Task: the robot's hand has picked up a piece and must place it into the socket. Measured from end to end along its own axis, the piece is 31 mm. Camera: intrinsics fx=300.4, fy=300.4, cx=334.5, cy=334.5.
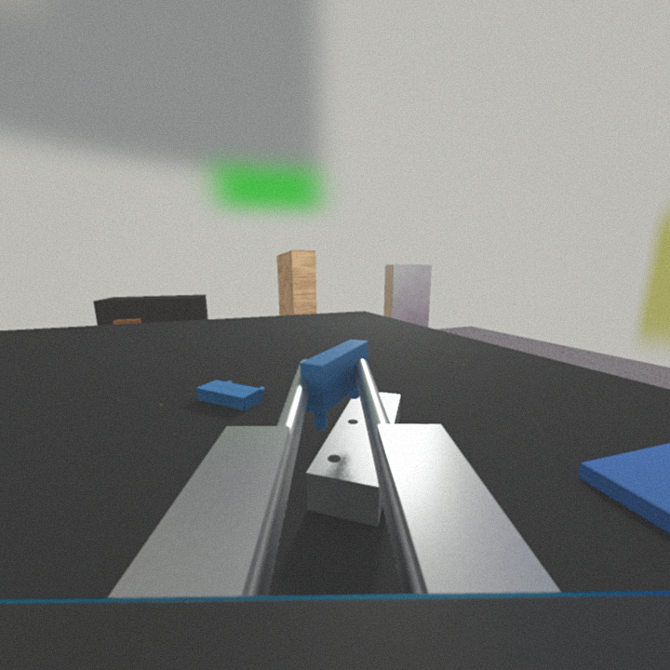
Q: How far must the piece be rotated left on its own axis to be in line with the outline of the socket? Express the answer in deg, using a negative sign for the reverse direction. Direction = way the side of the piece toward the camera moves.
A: -10.4
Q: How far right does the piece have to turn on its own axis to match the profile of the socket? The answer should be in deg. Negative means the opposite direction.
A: 10.4
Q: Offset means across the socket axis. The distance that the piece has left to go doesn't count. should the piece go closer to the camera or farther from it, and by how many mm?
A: farther from the camera, 3.5 mm
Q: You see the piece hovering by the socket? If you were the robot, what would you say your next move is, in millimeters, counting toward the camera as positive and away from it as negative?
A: -3.5 mm
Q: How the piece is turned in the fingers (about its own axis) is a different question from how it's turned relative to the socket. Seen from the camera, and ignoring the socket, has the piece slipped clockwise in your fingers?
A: Yes
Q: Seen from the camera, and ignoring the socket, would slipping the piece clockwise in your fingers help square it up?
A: No
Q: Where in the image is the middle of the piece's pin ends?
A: (339, 411)
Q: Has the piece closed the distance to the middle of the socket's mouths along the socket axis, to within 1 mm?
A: No
